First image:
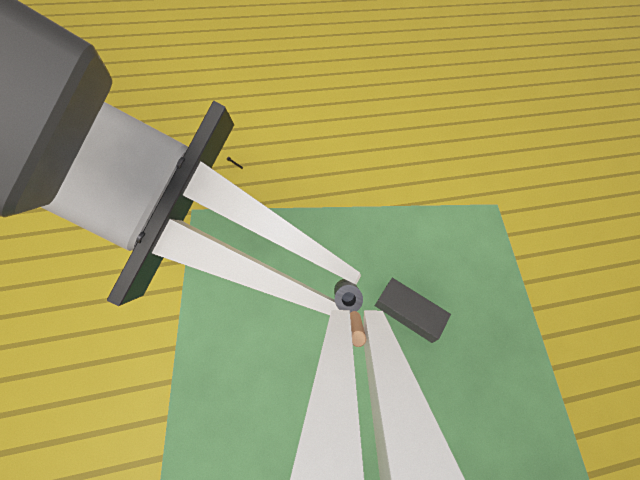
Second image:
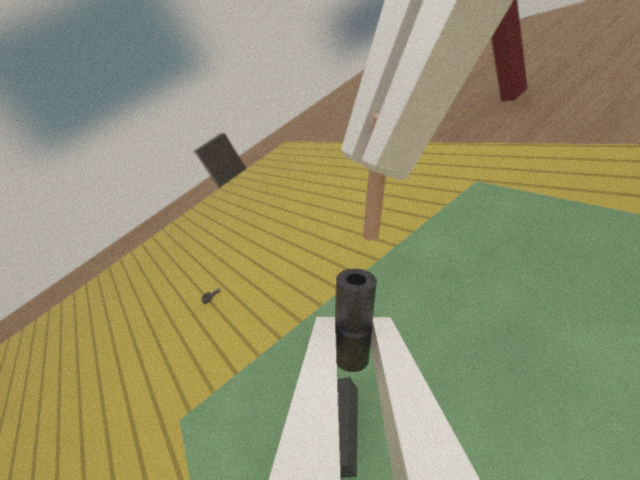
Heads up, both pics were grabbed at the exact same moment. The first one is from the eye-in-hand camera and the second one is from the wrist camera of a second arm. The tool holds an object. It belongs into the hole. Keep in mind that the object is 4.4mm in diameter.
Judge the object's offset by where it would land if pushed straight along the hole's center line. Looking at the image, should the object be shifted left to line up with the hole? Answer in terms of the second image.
Yes
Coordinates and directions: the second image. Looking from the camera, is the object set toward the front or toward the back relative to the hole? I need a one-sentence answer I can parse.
It is set toward the back.
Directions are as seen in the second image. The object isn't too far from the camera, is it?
Yes, it is.
